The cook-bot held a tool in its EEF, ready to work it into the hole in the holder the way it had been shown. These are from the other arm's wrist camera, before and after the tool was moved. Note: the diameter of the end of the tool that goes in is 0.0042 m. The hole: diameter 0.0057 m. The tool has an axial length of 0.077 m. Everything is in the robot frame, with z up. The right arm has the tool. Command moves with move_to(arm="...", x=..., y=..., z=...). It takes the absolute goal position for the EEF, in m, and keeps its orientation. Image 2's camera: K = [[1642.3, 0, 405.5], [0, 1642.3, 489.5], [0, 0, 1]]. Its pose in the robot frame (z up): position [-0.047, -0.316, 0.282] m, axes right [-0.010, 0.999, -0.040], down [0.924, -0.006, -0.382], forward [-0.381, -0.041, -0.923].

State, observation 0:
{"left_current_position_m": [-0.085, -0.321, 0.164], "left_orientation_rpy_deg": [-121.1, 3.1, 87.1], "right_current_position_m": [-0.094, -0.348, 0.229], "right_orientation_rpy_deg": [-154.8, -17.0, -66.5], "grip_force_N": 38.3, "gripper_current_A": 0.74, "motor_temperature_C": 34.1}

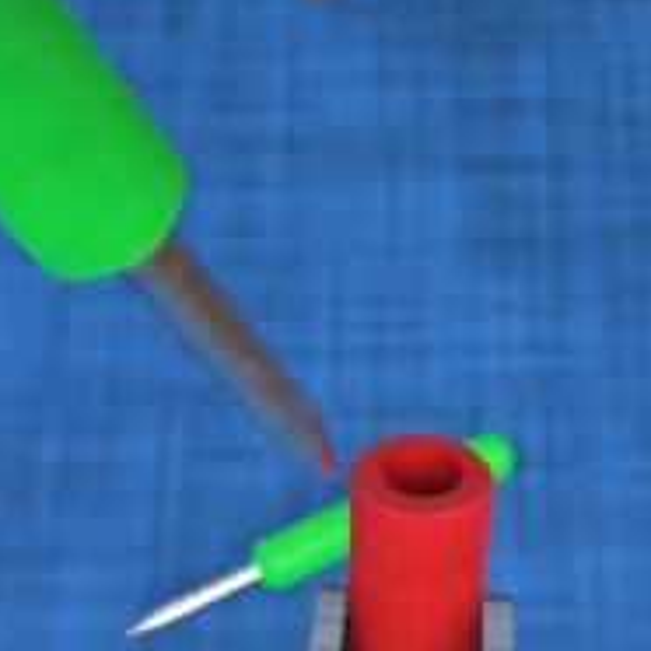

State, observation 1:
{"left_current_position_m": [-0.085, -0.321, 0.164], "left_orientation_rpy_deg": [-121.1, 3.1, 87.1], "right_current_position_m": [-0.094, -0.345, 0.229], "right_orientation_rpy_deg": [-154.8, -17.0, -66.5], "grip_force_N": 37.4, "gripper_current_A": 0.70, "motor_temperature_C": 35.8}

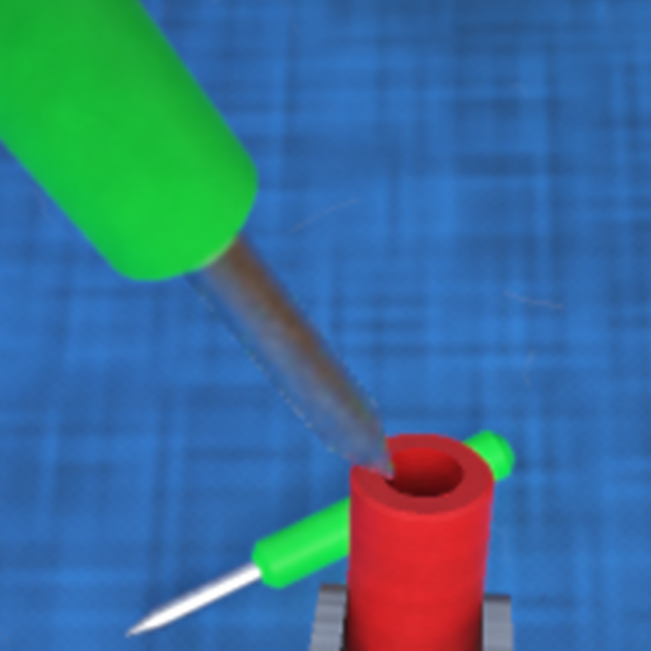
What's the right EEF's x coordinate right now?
-0.094

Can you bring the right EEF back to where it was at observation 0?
move_to(arm="right", x=-0.094, y=-0.348, z=0.229)
